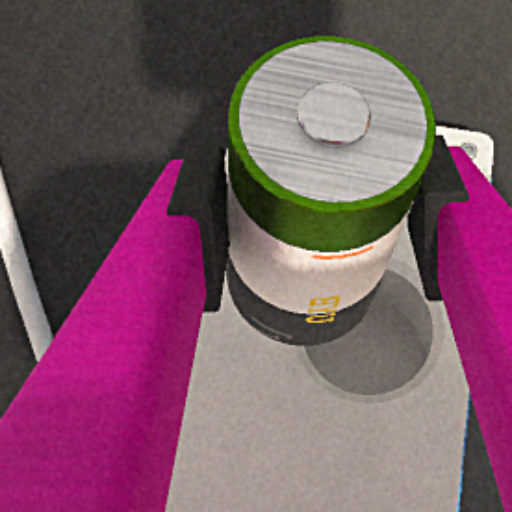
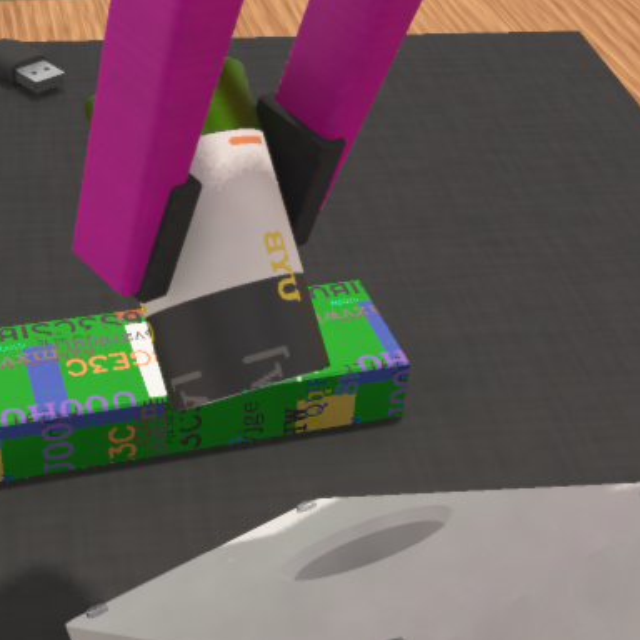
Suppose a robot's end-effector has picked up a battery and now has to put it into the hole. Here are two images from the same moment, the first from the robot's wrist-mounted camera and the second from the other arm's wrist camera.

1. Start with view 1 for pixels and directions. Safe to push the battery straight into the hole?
No. Tilt the battery's rear end 7° left, pivoting on its tip. Move the battery 12 mm right and 1 mm away from the camera. Then push it straight in.
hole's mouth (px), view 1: (367, 324)
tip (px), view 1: (302, 271)
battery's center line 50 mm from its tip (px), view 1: (333, 117)
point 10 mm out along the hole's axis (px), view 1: (368, 307)
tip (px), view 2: (251, 390)
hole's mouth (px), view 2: (365, 541)
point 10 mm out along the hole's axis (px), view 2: (344, 485)
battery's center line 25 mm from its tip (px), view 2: (207, 238)
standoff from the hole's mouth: 31 mm
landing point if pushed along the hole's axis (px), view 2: (320, 571)
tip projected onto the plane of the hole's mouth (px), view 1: (307, 328)
